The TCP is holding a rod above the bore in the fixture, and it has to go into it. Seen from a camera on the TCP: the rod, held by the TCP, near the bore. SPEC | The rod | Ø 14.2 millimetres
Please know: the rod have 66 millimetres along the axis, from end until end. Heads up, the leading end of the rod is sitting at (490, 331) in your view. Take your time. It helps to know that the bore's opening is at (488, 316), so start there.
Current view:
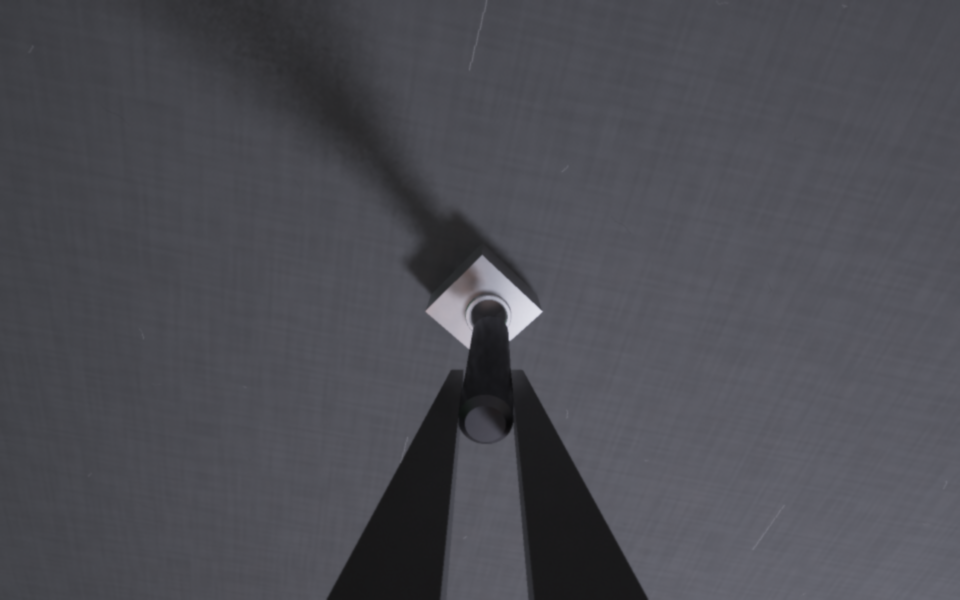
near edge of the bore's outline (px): (488, 300)
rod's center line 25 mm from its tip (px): (489, 357)
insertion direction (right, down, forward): [0.01, -0.37, 0.93]
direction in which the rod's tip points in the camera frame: [0.04, -0.28, 0.96]
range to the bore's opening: 18.9 cm
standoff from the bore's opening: 14.5 mm
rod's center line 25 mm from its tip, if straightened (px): (491, 363)
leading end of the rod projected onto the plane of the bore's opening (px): (490, 316)

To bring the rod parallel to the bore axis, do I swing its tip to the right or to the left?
left

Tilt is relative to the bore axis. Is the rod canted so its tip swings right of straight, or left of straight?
Right

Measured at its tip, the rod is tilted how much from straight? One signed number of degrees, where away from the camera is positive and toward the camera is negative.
+5°

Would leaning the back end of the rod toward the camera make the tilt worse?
Yes

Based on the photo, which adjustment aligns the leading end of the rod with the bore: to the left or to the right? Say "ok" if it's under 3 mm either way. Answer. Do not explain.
ok

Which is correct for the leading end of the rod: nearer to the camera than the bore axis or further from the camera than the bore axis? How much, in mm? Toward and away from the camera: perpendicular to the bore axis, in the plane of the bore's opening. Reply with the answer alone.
0.0 mm
